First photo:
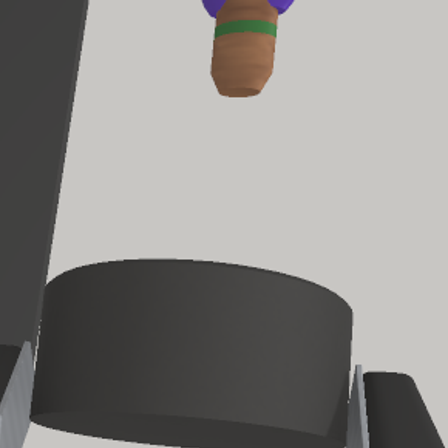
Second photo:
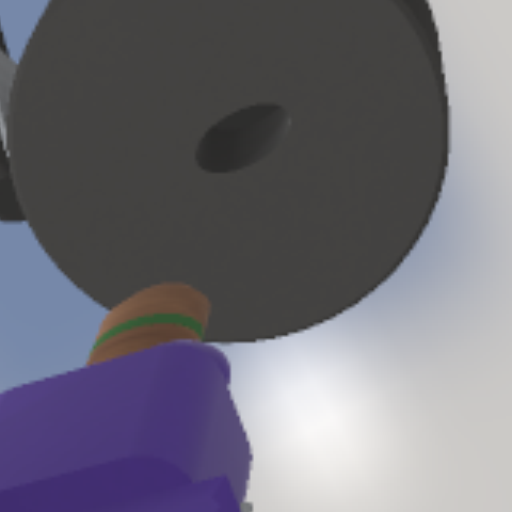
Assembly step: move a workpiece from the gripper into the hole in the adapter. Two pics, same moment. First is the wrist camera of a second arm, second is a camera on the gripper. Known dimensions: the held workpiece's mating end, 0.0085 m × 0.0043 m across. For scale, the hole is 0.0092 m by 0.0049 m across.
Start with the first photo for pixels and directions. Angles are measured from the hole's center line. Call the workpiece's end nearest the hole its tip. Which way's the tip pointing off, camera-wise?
Away from the camera.
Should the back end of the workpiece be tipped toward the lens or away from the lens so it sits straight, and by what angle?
Away from the lens, 2°
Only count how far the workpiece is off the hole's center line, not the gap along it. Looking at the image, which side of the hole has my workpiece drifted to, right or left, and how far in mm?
Right, 5.1 mm
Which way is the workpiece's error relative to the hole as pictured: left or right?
Right
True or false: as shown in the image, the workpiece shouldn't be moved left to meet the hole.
False
